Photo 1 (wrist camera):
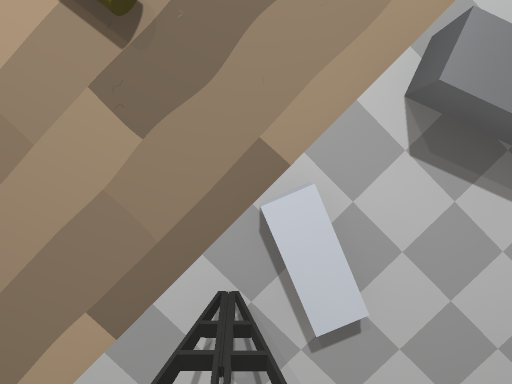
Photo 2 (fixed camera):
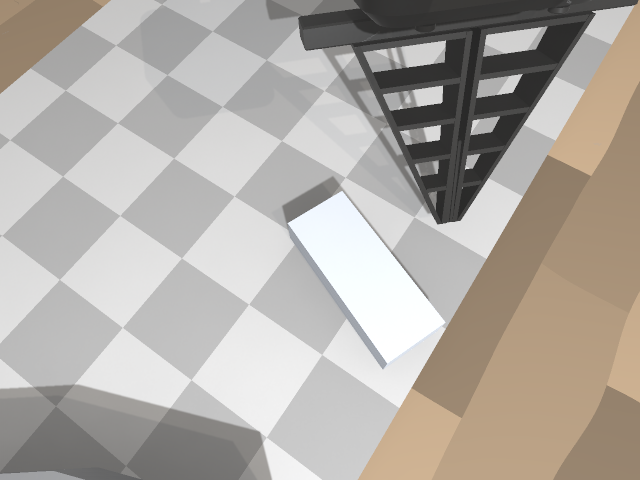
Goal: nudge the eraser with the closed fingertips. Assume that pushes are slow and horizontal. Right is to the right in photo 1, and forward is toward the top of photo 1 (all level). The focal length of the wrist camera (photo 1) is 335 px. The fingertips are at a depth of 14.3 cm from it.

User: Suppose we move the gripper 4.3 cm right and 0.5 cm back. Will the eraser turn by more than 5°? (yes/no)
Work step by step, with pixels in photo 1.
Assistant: The push goes from (228, 296) to (329, 308).
In photo 1, it goes mostly right.
The center of mass is at (312, 257).
The push's line passes below the center of mass.
Pushing right, below the center of mass, turns it counterclockwise.
Answer: yes

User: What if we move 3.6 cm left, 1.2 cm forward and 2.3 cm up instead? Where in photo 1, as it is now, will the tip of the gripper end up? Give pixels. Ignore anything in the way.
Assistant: (123, 287)

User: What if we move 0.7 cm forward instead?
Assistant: (228, 280)

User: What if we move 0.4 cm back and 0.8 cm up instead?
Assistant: (227, 314)
